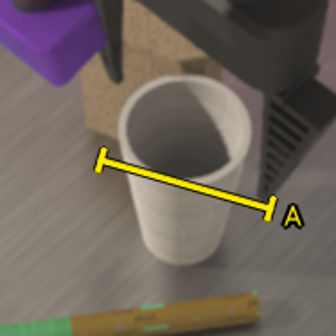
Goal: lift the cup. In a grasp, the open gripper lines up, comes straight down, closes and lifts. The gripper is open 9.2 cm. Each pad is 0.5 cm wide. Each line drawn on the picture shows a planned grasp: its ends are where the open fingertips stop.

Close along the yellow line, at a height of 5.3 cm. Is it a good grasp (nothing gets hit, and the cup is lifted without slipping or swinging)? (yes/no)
yes
